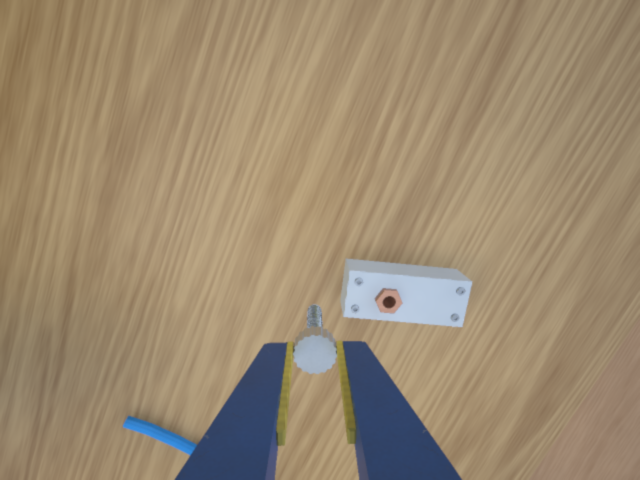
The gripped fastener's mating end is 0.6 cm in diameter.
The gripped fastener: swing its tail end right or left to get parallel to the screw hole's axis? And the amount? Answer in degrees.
0°
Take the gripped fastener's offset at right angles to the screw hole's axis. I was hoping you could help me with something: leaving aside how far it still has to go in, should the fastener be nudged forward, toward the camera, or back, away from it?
back
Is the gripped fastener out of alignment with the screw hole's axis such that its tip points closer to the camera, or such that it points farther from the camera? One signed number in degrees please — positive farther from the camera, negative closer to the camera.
0
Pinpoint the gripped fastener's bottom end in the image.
(314, 310)
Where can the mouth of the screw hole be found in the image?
(389, 302)
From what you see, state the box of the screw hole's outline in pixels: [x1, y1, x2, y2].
[382, 296, 395, 308]
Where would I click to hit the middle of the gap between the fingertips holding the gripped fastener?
(315, 346)
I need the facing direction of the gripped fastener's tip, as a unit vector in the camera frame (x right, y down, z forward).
[-0.02, -0.24, 0.97]
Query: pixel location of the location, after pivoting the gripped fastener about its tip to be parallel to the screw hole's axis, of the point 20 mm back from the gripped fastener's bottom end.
(314, 334)
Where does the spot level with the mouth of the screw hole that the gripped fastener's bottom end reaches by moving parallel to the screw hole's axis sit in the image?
(314, 282)
